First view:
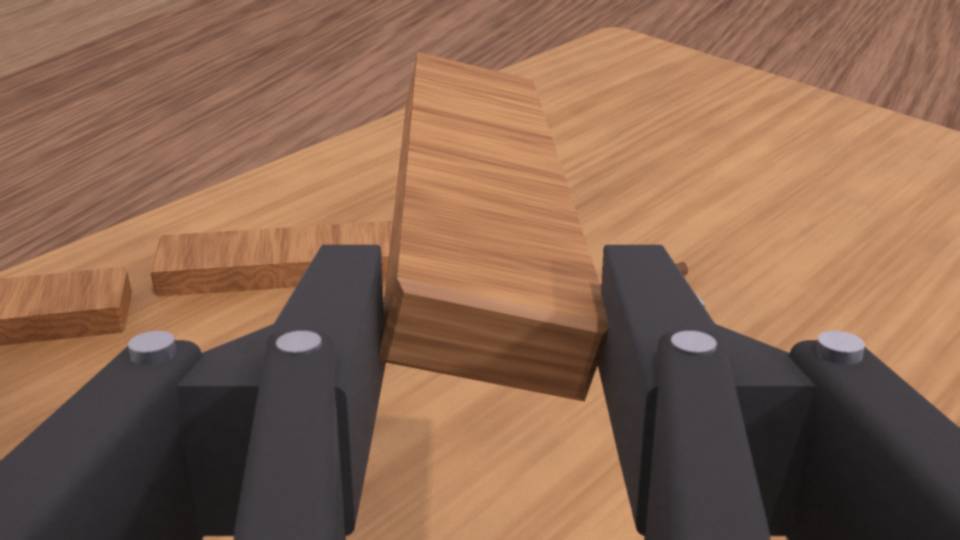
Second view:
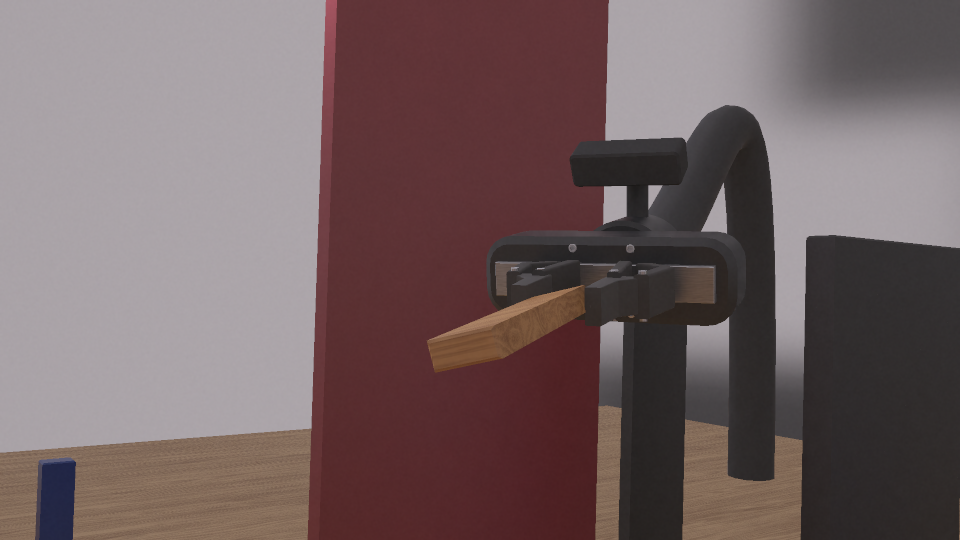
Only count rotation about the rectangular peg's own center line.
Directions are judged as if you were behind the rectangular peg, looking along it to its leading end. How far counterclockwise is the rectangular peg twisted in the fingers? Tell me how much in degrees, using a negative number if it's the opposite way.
-14.4
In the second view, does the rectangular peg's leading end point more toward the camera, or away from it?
Toward
